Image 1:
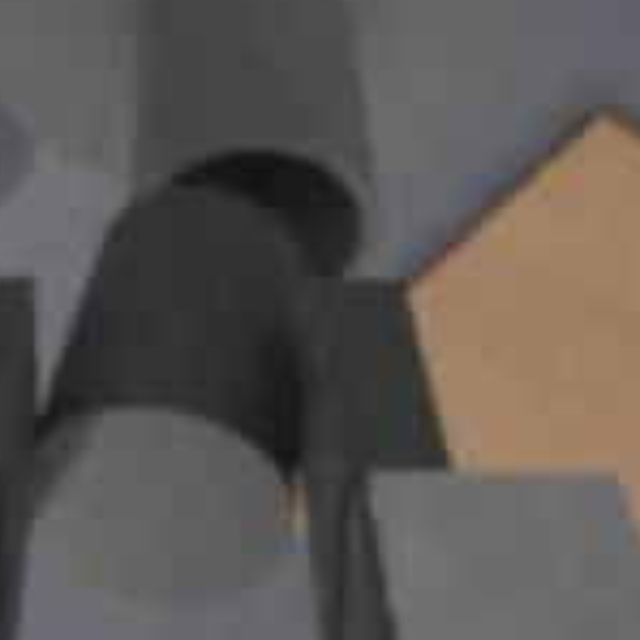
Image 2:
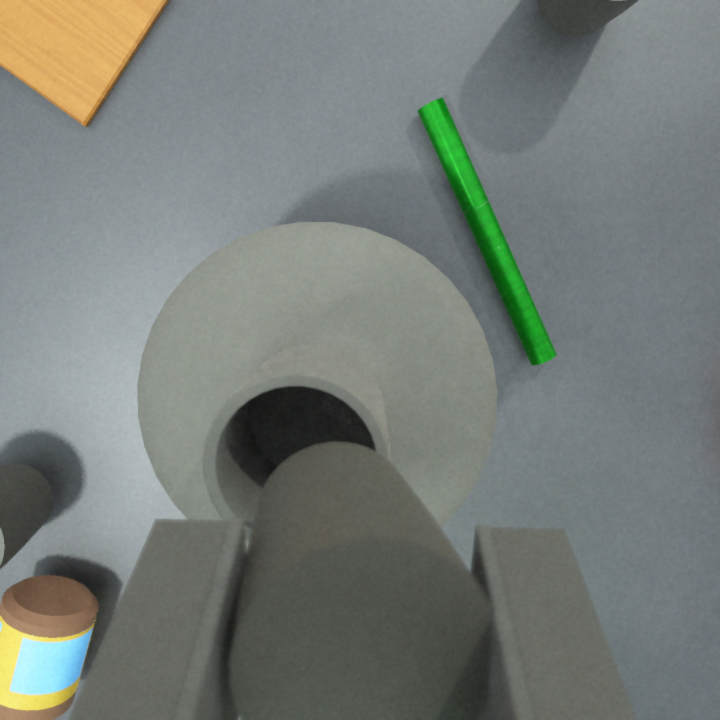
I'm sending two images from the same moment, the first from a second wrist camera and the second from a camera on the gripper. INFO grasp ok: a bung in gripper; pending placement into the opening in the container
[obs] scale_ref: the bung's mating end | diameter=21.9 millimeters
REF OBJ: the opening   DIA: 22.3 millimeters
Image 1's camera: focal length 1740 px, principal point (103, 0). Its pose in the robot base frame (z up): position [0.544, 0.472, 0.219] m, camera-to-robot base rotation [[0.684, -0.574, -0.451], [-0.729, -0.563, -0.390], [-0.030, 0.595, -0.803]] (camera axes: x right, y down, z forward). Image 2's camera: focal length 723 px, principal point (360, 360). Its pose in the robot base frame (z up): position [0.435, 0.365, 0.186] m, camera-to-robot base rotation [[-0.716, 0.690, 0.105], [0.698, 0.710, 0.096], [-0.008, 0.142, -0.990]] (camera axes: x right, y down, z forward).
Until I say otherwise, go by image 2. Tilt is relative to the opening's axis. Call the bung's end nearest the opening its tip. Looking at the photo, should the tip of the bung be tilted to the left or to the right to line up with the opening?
To the right.
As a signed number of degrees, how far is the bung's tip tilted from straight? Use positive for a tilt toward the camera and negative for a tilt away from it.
+2.1°
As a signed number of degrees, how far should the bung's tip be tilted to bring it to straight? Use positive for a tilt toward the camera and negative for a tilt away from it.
-2.1°
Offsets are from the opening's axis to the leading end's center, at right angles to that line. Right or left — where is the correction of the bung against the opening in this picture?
Left
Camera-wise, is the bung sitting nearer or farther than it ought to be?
farther
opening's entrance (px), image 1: (254, 232)
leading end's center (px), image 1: (200, 265)
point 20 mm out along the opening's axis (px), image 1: (263, 384)
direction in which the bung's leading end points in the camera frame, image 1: [0.17, -0.54, 0.83]
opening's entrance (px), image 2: (296, 465)
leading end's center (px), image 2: (334, 516)
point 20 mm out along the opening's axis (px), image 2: (279, 518)
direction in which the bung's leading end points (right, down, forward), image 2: [-0.13, -0.21, 0.97]
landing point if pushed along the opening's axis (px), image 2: (337, 493)
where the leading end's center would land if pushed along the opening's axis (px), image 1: (199, 204)
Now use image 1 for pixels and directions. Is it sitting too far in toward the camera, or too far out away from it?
Too far in toward the camera
